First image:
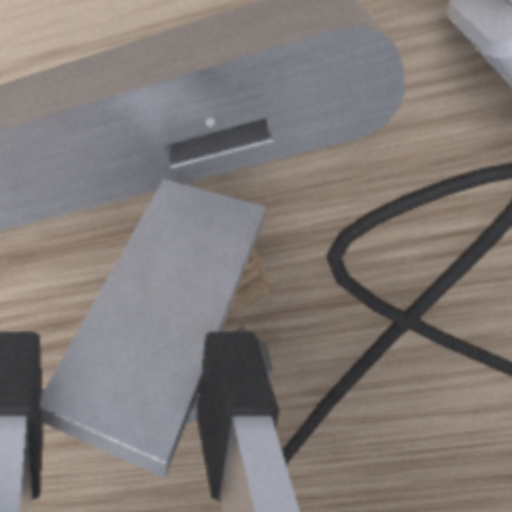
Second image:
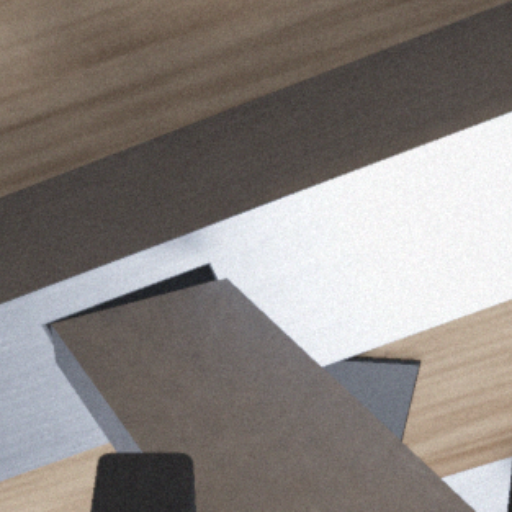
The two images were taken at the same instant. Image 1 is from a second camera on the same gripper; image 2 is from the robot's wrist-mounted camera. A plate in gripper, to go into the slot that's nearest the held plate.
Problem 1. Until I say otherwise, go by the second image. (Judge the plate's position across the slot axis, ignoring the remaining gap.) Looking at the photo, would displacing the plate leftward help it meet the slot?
Yes

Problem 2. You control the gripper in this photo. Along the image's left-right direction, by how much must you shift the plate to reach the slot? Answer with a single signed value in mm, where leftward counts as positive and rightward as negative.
+1.0 mm

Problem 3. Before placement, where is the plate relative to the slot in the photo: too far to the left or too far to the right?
It's too far to the right.

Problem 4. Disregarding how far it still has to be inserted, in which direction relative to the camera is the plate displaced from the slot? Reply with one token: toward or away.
toward

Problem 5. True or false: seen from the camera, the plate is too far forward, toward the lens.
True

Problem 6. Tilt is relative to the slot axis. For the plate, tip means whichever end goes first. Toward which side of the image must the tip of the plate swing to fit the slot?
Right

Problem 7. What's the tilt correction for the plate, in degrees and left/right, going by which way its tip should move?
20.6° right

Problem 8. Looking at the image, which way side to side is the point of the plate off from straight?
Left

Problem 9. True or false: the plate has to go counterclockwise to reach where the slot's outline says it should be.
True.

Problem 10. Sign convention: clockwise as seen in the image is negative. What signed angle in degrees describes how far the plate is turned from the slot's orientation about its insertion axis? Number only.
-20.3

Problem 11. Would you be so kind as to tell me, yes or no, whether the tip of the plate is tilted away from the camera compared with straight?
Yes
